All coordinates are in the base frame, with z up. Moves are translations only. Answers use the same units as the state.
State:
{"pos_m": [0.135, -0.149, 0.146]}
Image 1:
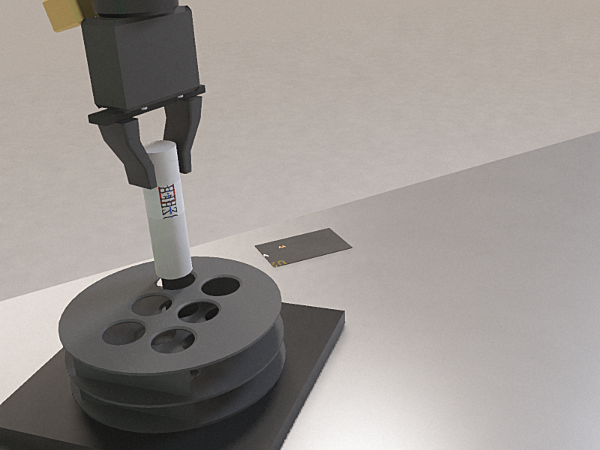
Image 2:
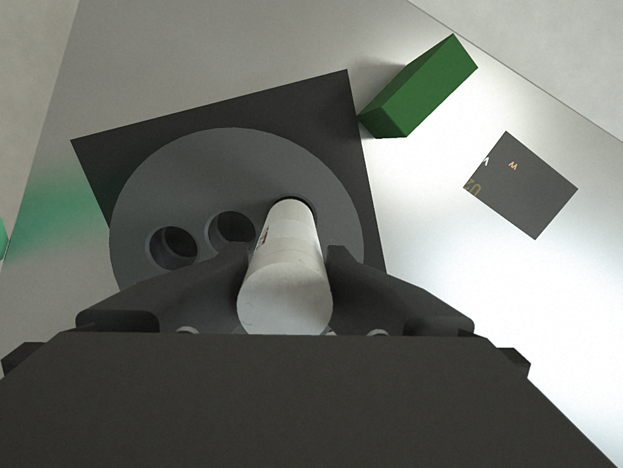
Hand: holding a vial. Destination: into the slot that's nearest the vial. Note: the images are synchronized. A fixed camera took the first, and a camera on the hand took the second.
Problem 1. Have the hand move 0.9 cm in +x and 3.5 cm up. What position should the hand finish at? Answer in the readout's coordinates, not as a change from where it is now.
[0.144, -0.149, 0.181]
